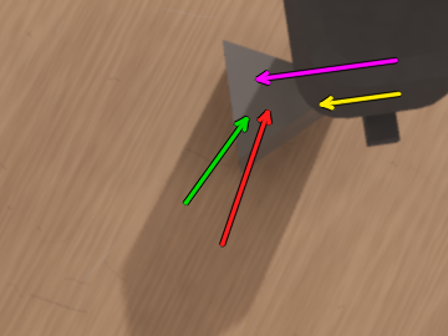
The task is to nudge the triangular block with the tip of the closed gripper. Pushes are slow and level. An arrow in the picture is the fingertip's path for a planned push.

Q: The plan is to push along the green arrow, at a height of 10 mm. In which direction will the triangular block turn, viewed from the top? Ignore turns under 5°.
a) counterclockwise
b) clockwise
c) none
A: c
